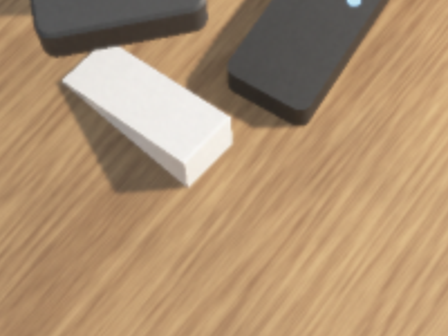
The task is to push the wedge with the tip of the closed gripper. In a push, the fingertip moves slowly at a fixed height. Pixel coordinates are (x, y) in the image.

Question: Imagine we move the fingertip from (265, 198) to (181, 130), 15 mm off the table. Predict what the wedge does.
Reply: It slides along with almost no turn.

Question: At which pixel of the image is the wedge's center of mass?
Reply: (162, 118)

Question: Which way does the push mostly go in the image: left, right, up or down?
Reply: left
